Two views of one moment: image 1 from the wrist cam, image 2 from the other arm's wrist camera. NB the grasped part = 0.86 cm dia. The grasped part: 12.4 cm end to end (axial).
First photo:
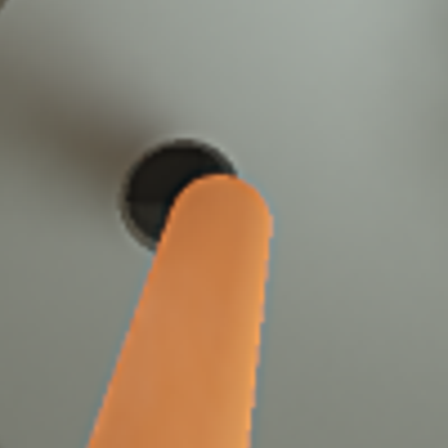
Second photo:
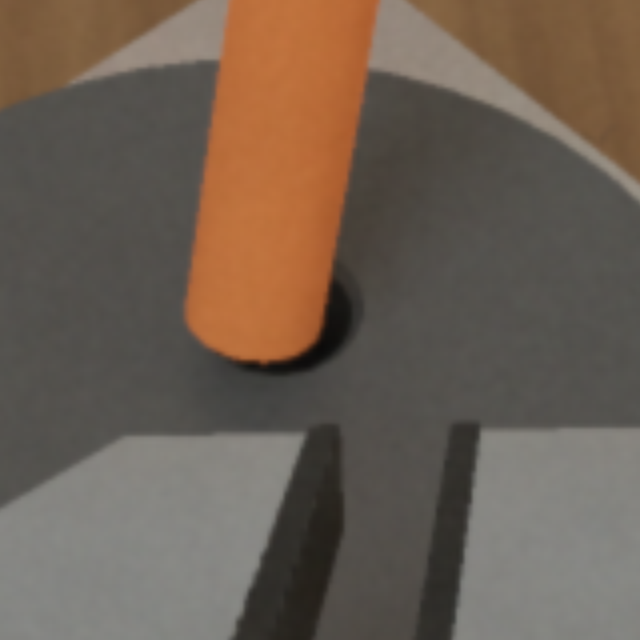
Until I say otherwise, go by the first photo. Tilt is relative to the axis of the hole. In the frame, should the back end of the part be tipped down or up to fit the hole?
down
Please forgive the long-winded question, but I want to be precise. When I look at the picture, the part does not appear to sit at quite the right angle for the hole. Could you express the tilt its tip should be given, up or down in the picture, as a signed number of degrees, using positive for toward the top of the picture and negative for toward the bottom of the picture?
+11.0°
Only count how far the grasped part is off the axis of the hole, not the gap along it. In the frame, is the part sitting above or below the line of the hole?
Below
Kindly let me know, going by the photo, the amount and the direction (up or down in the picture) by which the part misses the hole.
Down, 2 mm
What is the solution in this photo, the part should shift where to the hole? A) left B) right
A
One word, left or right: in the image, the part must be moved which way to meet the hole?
left
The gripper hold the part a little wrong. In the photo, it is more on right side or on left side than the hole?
Right side
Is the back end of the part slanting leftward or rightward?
It slants leftward.
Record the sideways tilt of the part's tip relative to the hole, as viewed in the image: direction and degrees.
Right, 14.2°
